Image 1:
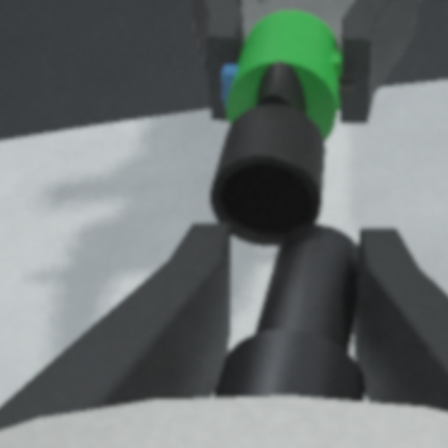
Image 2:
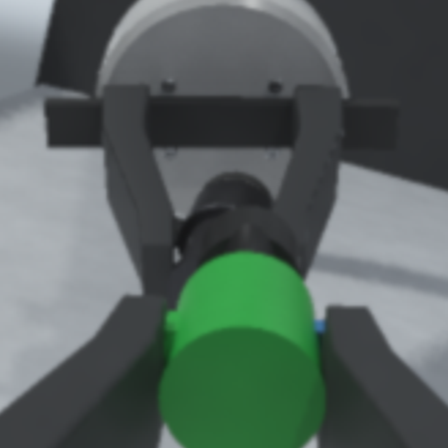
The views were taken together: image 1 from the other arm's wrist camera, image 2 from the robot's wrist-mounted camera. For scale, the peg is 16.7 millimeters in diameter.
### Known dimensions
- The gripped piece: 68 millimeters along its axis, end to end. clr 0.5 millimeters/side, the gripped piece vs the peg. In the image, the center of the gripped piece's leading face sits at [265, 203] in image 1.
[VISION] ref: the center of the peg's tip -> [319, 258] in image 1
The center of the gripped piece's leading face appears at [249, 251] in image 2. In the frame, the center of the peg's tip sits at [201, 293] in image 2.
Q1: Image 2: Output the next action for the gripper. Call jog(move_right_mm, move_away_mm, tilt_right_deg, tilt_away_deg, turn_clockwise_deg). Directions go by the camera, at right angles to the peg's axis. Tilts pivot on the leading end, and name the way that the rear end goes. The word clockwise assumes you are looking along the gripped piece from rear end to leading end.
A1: jog(-6.9, 13.8, -5, 2, 0)
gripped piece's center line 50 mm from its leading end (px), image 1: [286, 84]
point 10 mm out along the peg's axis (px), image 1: [325, 228]
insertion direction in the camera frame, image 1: [-0.15, 0.58, -0.80]
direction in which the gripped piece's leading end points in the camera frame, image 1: [-0.06, 0.59, -0.81]
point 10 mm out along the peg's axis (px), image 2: [194, 310]
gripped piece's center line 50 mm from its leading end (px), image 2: [244, 350]
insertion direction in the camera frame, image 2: [0.09, -0.34, 0.94]
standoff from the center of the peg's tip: 1.0 mm
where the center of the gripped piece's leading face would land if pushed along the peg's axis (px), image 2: [249, 250]
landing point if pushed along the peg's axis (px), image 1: [264, 206]
